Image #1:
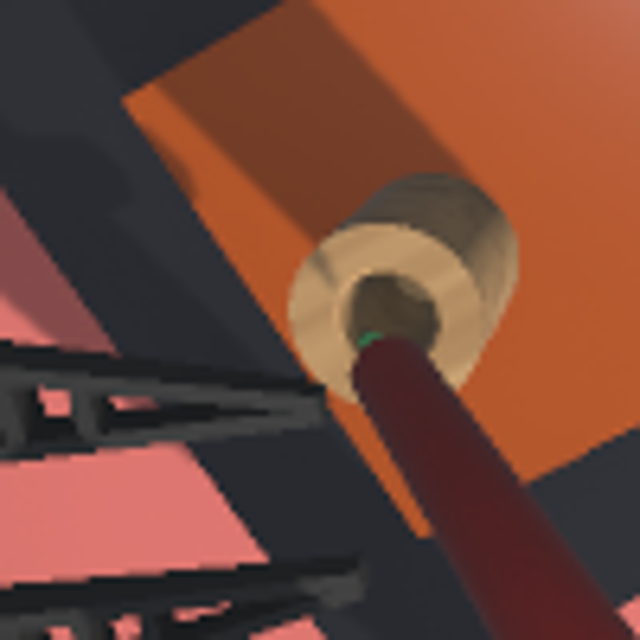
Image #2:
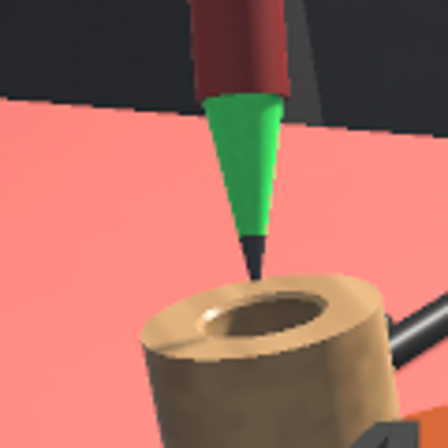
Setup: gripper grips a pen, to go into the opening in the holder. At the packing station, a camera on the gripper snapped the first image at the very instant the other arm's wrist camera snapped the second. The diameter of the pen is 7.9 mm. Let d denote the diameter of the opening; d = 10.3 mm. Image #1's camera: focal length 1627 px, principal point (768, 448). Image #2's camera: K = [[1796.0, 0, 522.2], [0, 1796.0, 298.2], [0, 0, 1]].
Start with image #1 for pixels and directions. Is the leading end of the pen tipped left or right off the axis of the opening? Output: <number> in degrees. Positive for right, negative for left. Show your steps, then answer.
Leading end at (364, 333)
50 mm back along its center line: (472, 499)
If it were straight, that would be at (219, 517)
The difference has a component of 242.3 px right
At about 13.01 px/mm, that's 242.3 / 13.01 = 18.6 mm
Its tail end leans asin(18.6 / 50) = 22° that way, so its leading end points left
Answer: -22
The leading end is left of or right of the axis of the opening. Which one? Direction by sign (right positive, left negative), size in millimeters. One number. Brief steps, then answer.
Leading end at (364, 333), opening at (387, 319)
Gap along the axis ≈ 3.5 mm
Pushed straight in, it lands at (371, 323)
Its miss has a component of 16.0 px left
Scale that way ≈ 9.39 px/mm
Offset = 16.0 / 9.39 = 1.7 mm
Answer: -1.7
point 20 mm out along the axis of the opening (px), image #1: (343, 377)
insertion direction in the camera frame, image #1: [-0.01, -0.35, 0.94]
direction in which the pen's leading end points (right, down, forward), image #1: [-0.38, -0.32, 0.87]
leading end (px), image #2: (255, 282)
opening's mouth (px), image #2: (262, 314)
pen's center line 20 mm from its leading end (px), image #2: (239, 46)
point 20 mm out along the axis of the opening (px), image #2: (221, 86)
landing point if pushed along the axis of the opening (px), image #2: (262, 320)
